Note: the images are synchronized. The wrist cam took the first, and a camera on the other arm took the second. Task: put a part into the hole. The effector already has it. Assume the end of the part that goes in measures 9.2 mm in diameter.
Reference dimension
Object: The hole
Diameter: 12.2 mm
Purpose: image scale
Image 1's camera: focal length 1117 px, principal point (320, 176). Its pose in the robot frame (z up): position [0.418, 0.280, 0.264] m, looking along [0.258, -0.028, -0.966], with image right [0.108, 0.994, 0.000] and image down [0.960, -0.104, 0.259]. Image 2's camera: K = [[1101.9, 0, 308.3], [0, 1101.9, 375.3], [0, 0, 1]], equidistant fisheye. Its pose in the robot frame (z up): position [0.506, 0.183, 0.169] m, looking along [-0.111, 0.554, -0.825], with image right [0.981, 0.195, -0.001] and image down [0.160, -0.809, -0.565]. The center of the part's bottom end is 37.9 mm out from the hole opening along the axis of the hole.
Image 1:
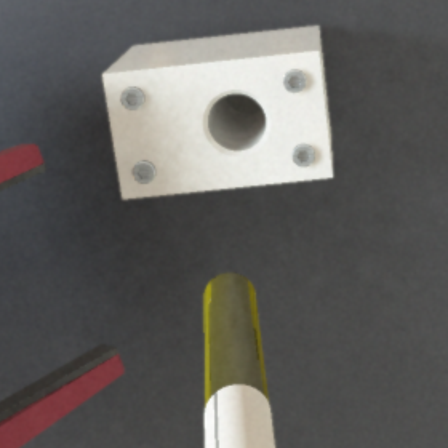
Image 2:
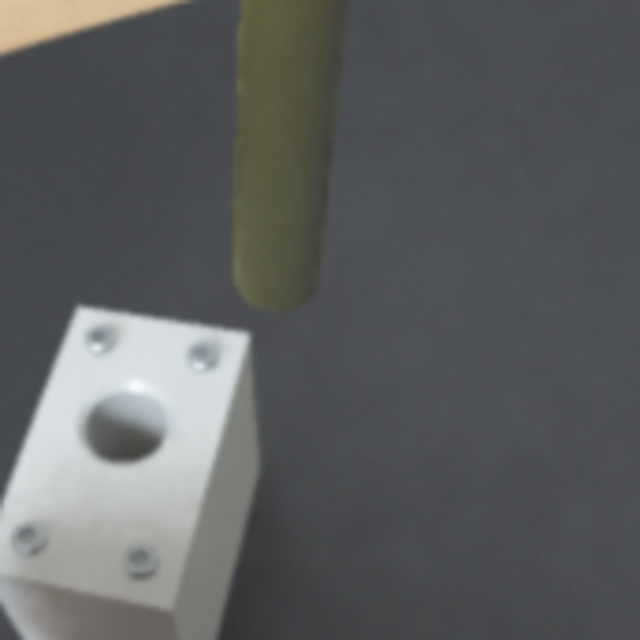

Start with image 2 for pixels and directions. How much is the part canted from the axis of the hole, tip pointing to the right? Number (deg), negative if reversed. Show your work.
Tip at (275, 282)
30 mm back along its center line: (291, 48)
If it were straight, that would be at (267, 65)
The difference has a component of 28.1 px to the right
At about 11.32 px/mm, that's 28.1 / 11.32 = 2.5 mm
Its tail end leans asin(2.5 / 30) = 5° that way, so its tip points to the left
So: -5

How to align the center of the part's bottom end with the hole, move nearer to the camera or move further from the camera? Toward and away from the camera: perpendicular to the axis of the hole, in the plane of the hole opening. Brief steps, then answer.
Image 2: tip at (275, 282), hole at (125, 423)
Image 1: tip at (229, 294), hole at (236, 123)
Let g be the gap along the axis, d the offset away from image 2's camera, and s the offset to the right in image 2
s ≈ 20.6 mm
In image 2 it looks 10.5 mm out along the axis: 0.55 g + 0.83 d - 0.1 s = 10.5
In image 1 it looks 29.2 mm out along the axis: 0.23 g - 0.72 d + 0.66 s = 29.2
Solving: g = 37.5 mm, d = -9.7 mm
So: further

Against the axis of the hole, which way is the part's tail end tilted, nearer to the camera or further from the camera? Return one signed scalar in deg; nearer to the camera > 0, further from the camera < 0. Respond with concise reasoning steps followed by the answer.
Tip at (275, 282)
30 mm back along its center line: (291, 48)
If it were straight, that would be at (267, 65)
The difference has a component of 15.8 px further from the camera
At about 7.19 px/mm, that's 15.8 / 7.19 = 2.2 mm
Its tail end leans asin(2.2 / 30) = 4° that way, so its tip points nearer to the camera
So: -4

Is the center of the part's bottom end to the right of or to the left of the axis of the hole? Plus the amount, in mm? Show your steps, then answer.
Tip at (275, 282), hole at (125, 423)
Gap along the axis ≈ 37.9 mm
Pushed straight in, it lands at (282, 459)
Its miss has a component of 149.8 px to the right
Scale that way ≈ 7.26 px/mm
Offset = 149.8 / 7.26 = 20.6 mm
So: 20.6 mm right
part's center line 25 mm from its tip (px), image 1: (234, 357)
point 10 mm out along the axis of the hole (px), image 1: (233, 134)
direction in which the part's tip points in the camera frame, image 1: [-0.10, -0.30, 0.95]
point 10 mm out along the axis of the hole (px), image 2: (115, 382)
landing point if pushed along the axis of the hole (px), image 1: (243, 229)
